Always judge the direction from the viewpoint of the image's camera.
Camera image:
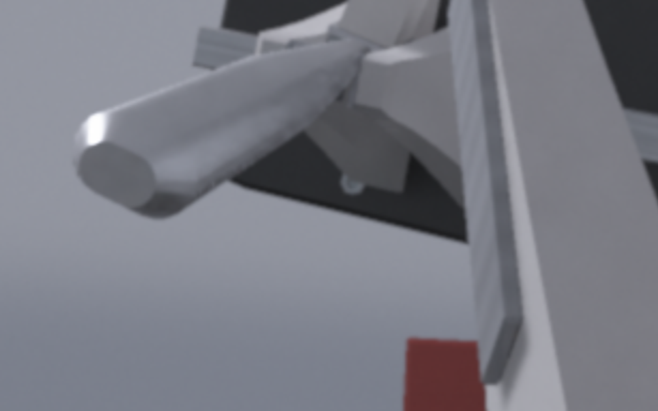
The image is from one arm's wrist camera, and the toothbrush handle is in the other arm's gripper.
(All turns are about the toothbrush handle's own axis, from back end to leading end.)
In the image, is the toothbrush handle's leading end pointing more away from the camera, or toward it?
toward
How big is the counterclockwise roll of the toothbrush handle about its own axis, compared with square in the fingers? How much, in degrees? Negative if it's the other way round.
-14
